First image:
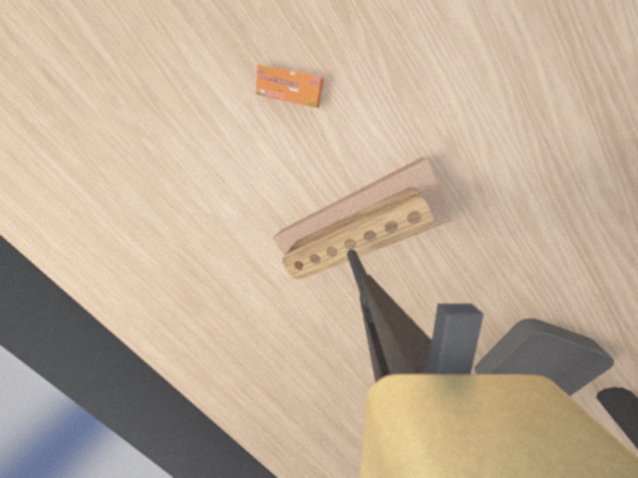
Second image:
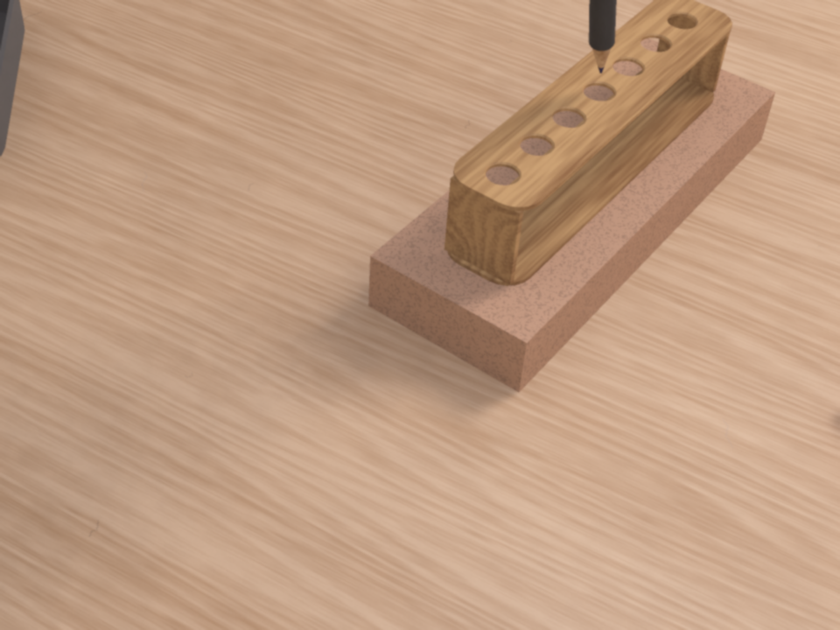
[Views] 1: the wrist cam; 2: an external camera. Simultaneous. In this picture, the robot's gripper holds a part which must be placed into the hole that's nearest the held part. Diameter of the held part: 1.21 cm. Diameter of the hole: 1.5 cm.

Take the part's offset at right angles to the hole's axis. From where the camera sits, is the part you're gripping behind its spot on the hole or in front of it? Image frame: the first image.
Behind
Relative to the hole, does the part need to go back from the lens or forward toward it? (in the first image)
Forward toward the lens, 1.4 mm.
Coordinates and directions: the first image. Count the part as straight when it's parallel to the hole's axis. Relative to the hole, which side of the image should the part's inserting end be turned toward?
Right
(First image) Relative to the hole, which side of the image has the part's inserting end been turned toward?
Left
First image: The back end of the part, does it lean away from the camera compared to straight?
No
